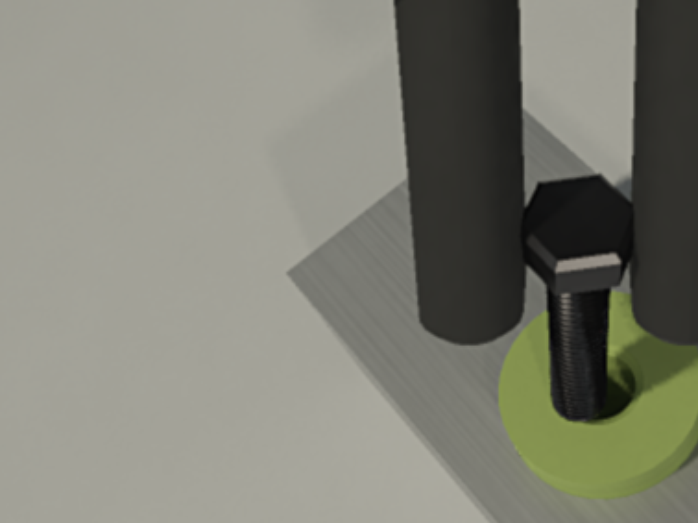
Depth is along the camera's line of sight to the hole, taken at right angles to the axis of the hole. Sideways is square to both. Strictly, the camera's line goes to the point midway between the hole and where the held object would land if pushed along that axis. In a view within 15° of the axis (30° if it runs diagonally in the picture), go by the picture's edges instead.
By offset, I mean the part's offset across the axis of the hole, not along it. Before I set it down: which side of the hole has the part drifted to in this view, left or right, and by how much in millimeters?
Left, 2.2 millimeters
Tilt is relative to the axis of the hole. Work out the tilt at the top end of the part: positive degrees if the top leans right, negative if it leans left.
+10.4°
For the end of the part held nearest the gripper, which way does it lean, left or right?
right
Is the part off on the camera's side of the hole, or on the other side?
the camera's side
